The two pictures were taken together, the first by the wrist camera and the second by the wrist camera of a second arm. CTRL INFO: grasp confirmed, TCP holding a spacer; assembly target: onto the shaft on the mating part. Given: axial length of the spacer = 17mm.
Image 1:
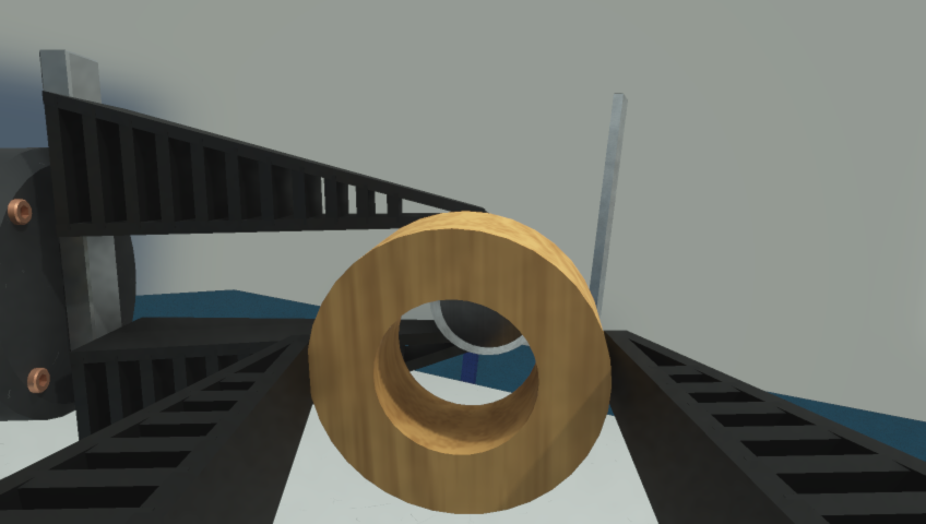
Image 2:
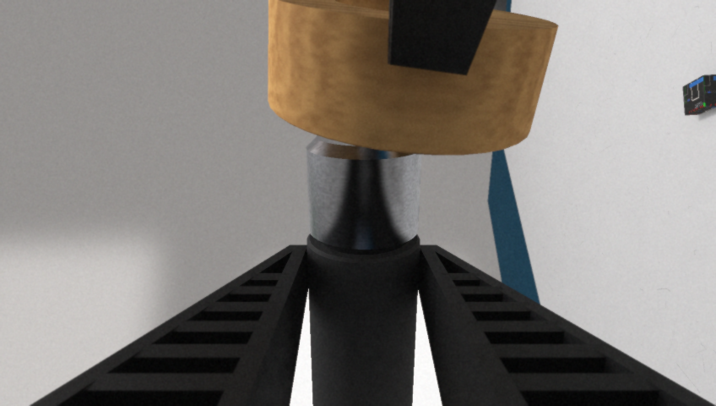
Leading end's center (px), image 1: (467, 340)
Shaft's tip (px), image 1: (489, 299)
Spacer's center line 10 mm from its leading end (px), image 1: (460, 361)
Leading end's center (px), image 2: (397, 108)
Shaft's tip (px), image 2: (363, 136)
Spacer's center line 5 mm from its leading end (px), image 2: (401, 80)
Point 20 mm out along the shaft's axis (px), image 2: (364, 27)
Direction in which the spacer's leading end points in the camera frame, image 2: [-0.09, 0.89, 0.45]
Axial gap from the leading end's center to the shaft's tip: 6.0 mm
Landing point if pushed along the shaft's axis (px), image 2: (396, 140)
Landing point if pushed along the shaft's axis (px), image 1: (466, 331)
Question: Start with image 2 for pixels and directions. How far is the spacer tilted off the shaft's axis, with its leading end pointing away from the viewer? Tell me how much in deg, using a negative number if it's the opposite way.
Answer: +8
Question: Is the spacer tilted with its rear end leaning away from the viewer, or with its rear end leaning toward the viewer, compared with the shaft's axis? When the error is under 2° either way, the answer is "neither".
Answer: Toward
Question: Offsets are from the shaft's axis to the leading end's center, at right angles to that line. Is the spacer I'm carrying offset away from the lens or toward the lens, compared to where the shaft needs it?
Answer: It's offset toward the lens.
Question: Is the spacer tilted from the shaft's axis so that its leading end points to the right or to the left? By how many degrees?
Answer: 6° left
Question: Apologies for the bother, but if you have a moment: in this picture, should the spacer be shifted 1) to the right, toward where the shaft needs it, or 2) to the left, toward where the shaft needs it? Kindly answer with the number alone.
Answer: 2
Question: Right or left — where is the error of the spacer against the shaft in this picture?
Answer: Right
